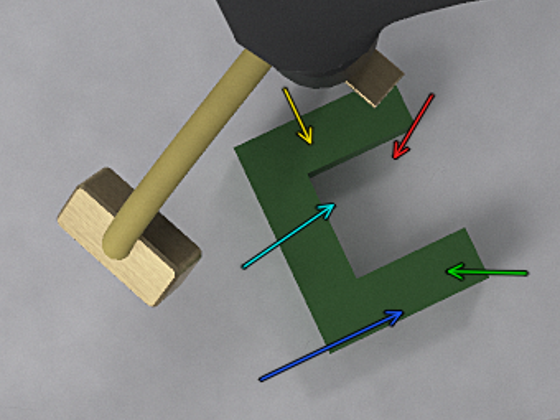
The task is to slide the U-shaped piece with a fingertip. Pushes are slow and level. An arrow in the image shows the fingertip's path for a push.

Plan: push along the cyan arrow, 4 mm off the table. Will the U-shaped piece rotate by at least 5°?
Yes

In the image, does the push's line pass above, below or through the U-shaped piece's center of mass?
Above it

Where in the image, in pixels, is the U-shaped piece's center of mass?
(347, 220)

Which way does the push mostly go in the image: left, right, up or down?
right

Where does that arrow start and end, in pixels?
From (243, 266) to (332, 205)
